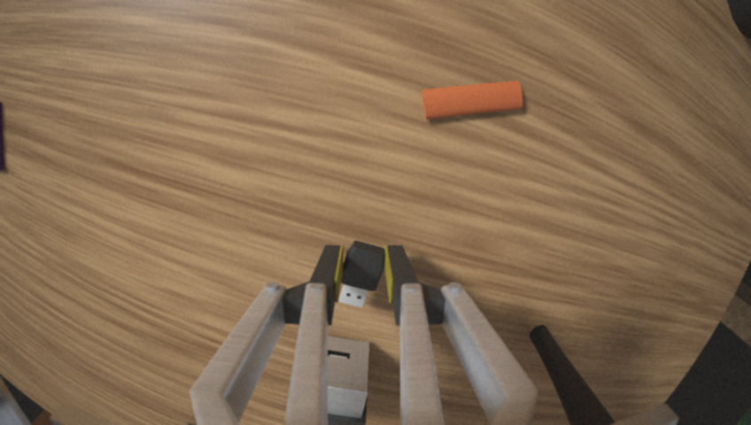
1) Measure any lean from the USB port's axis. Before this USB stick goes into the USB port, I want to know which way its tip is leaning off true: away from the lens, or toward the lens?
Away from the lens

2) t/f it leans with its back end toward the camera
true

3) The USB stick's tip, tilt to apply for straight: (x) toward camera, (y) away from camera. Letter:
x

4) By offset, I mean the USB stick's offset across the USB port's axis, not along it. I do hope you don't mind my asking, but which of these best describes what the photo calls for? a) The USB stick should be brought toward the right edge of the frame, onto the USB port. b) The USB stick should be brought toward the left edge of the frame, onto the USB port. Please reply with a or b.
b

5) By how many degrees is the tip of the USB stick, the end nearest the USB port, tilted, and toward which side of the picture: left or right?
7° to the left

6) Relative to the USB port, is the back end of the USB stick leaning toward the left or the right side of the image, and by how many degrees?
Toward the right side, 7 degrees

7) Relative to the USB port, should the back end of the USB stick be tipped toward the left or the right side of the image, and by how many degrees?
Toward the left side, 7 degrees
